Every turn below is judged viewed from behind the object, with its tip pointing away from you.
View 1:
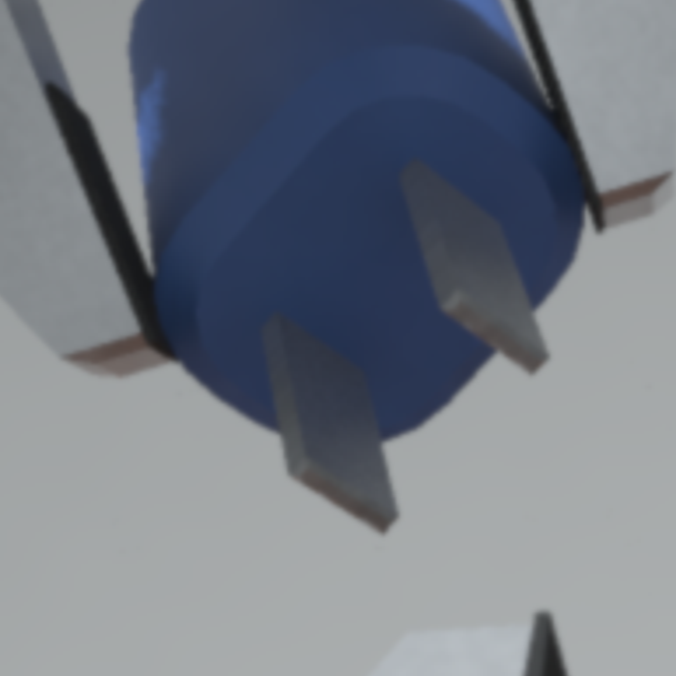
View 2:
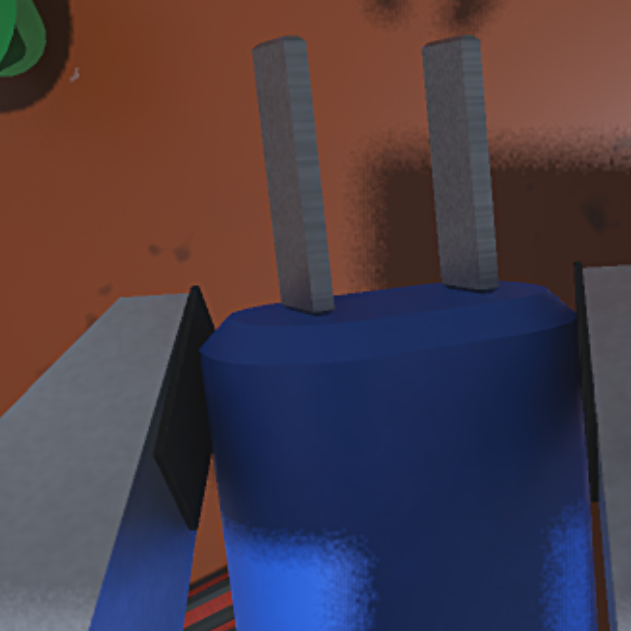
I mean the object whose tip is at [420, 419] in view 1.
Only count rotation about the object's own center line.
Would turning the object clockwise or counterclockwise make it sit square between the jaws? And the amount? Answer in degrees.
counterclockwise, 31°
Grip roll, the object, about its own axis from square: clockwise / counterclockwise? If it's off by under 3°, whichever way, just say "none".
clockwise
